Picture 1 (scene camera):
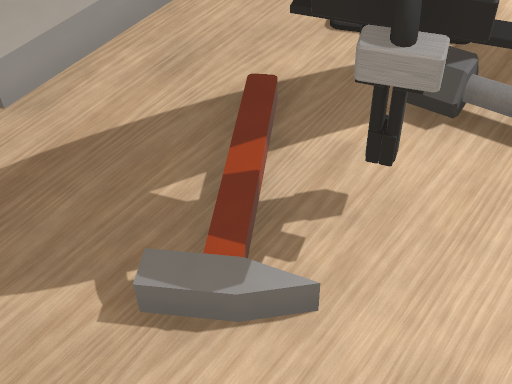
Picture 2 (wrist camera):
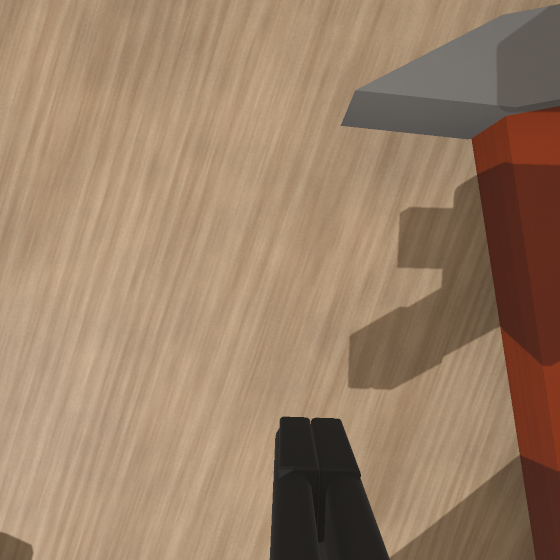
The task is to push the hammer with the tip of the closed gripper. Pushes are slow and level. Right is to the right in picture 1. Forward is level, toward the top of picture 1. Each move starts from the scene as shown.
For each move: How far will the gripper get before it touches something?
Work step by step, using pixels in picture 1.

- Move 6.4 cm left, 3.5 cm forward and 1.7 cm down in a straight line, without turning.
Path of the gripper's tip: (381, 154) to (290, 141)
Height above the table: 4.1 cm to 2.4 cm
Nothing is in the way.
Answer: All the way

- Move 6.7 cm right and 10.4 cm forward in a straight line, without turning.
Path of the gripper's tip: (381, 154) to (445, 68)
Height above the table: 4.1 cm to 4.1 cm
After 10.1 cm, a finger hits the dumbbell at (448, 76).
Answer: About 10.1 cm

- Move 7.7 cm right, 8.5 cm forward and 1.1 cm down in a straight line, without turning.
Path of the gripper's tip: (381, 154) to (461, 92)
Height above the table: 4.1 cm to 3.1 cm
After 9.9 cm, a finger hits the dumbbell at (456, 92).
Answer: About 9.9 cm

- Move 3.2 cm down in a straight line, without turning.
Path of the gripper's tip: (381, 154) to (376, 185)
Height above the table: 4.1 cm to 1.0 cm
Nothing is in the way.
Answer: All the way

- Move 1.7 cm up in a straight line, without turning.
Path of the gripper's tip: (381, 154) to (384, 136)
Height above the table: 4.1 cm to 5.8 cm
Nothing is in the way.
Answer: All the way
